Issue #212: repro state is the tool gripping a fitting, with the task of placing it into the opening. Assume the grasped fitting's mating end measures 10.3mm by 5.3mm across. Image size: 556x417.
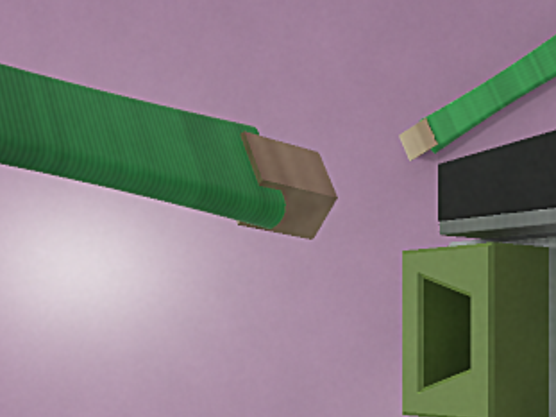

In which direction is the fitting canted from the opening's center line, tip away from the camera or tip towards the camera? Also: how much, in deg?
Away, 1°
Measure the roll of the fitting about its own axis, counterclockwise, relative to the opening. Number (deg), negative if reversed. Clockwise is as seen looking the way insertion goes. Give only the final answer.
32
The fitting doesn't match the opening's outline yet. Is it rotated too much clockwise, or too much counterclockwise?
It's rotated too much counterclockwise.
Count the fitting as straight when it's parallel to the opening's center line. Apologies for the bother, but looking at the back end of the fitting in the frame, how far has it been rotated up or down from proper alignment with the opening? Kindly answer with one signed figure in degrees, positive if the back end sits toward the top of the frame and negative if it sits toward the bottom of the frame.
+5°
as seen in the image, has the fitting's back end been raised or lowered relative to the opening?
it's been raised.
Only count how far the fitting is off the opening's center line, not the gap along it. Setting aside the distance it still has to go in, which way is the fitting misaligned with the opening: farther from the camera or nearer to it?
Farther
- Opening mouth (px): x=443, y=332
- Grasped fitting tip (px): x=314, y=189
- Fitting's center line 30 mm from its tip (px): x=83, y=133
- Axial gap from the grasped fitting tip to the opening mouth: 2.4 mm
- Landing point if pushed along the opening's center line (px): x=330, y=191
